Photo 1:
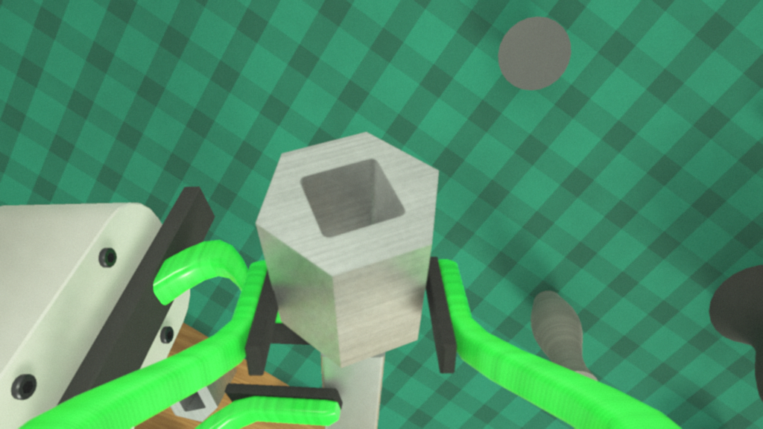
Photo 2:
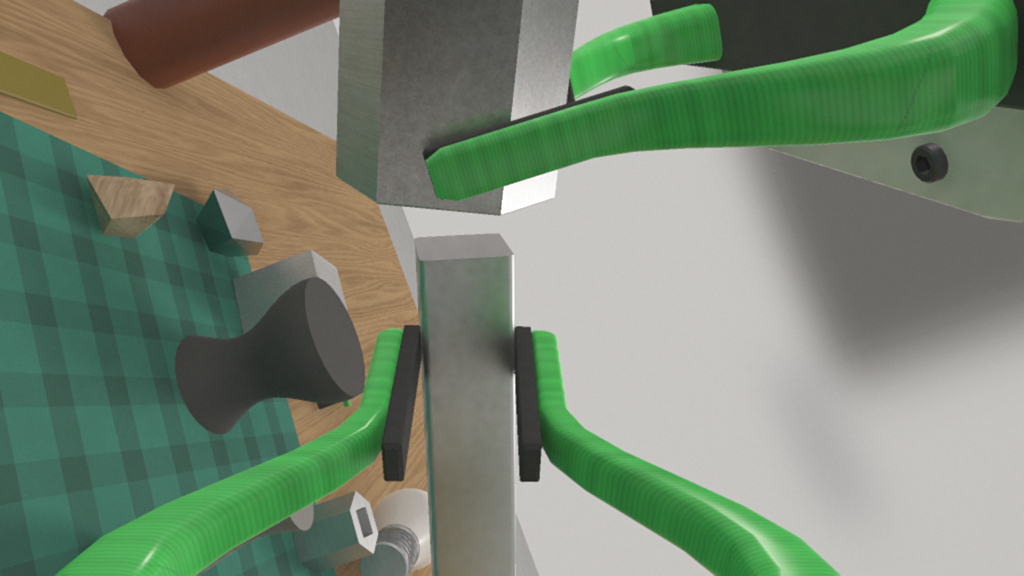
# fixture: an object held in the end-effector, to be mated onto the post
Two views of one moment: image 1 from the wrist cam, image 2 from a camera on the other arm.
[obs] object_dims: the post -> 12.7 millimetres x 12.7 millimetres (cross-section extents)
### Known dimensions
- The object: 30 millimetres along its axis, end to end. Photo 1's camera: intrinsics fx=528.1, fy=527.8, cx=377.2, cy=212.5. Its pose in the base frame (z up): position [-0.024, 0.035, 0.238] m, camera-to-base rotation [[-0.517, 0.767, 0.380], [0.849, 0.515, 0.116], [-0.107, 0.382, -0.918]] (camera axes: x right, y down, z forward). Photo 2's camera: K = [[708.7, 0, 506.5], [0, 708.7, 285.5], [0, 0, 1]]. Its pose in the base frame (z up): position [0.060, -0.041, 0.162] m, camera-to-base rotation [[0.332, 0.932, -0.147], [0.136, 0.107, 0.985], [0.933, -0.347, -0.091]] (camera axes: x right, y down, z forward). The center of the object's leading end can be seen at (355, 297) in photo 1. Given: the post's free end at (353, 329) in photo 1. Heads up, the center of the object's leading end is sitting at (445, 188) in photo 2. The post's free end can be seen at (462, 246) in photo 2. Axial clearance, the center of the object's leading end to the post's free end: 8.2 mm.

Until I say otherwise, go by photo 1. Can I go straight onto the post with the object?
No. Tilt the object's tail end 2 deg right and 6 deg away from the camera, pivoting on its leading end. Turn it 21 deg clockwise, as seen from its tail end. Move the object 2.0 mm towards the camera. Then slide it straight on.
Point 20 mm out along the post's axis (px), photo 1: (355, 265)
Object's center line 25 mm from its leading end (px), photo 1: (352, 215)
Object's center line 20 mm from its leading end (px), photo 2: (457, 33)
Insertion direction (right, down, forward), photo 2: [0.01, 0.95, 0.31]
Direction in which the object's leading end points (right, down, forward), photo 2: [-0.10, 0.94, 0.33]
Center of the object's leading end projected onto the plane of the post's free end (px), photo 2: (447, 246)
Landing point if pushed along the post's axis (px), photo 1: (354, 321)
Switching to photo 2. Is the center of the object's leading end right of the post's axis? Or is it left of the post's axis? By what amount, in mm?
Left, 2.0 mm
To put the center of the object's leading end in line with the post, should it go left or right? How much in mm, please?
Right, 2.0 mm
